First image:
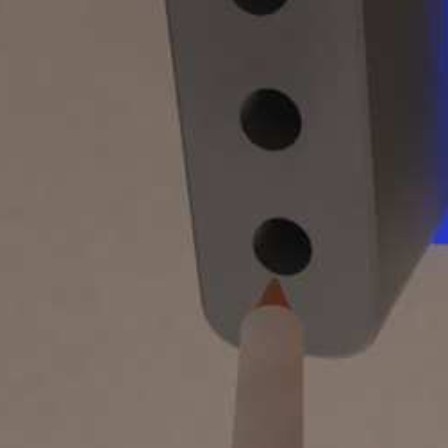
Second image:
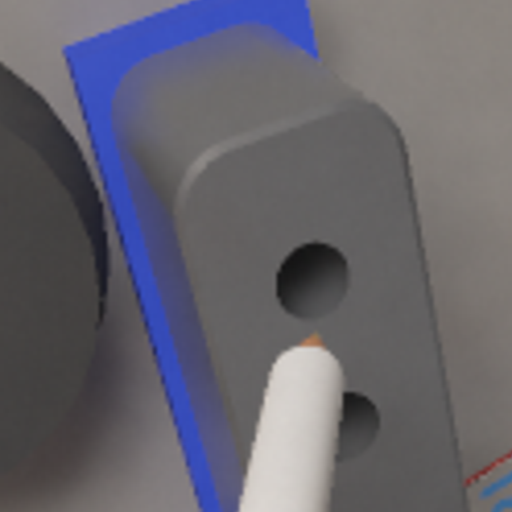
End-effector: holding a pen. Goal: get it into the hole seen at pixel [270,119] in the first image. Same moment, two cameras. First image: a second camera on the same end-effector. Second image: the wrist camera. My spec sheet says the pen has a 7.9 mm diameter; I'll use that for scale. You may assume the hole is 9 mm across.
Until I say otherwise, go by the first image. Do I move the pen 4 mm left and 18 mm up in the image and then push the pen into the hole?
No. Swing the pen's back end 17° left and 3° up in the image, pivoting on its leading end. Then make that move, and slide it straight in.
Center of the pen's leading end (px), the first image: [274, 279]
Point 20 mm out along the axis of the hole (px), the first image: [219, 169]
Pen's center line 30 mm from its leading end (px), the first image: [269, 401]
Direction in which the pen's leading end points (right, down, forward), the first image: [-0.08, -0.48, 0.87]
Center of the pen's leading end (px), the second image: [315, 336]
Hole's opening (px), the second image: [345, 427]
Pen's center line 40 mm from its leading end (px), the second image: [288, 485]
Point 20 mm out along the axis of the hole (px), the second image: [390, 491]
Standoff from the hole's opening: 13 mm
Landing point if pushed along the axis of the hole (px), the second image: [287, 300]
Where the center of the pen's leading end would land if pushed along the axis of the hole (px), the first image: [304, 241]

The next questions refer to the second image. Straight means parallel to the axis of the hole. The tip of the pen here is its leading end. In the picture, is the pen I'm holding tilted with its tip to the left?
No

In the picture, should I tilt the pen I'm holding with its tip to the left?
Yes
